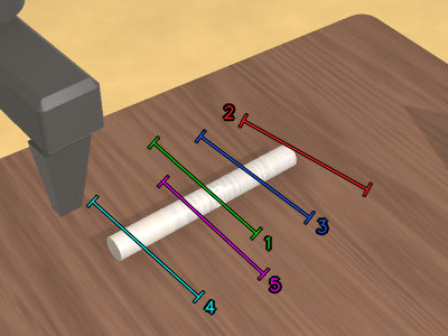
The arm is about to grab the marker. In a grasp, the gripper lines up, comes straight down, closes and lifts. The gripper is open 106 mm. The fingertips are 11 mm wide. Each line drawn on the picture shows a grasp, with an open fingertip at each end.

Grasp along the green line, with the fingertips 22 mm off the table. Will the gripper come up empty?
Yes.
